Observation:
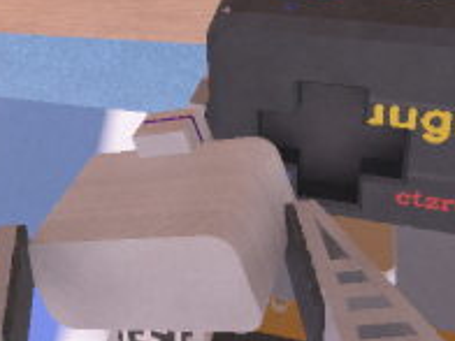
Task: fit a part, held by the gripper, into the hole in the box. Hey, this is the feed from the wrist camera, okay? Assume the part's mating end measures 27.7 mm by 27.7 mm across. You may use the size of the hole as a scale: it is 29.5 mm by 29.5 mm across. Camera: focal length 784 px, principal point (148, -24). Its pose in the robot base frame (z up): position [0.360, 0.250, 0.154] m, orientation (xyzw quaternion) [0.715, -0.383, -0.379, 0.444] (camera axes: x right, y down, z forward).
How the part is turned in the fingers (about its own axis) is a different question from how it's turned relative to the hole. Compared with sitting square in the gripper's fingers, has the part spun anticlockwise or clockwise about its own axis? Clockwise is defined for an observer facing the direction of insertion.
anticlockwise

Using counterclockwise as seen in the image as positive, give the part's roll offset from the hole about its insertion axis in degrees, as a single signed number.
19

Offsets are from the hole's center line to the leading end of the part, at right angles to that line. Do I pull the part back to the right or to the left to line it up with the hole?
right

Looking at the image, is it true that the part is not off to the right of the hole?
Yes

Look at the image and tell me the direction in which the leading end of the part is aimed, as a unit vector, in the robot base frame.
[-0.50, -0.50, -0.71]

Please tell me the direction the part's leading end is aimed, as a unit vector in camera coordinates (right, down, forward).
[0.37, -0.39, 0.84]

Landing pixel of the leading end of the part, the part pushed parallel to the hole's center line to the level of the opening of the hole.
(214, 123)

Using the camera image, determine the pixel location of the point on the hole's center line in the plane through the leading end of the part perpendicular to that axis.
(320, 193)

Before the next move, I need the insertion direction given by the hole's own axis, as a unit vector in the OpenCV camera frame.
[0.29, -0.44, 0.85]

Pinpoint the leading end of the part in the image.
(199, 166)

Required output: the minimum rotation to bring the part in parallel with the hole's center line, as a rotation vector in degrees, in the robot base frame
[4, 0, -3]

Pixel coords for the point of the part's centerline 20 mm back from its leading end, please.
(162, 234)

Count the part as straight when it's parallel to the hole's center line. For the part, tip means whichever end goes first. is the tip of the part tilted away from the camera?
yes

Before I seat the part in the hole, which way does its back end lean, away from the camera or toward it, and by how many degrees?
Toward the camera, by 2 degrees.

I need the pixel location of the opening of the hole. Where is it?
(328, 147)
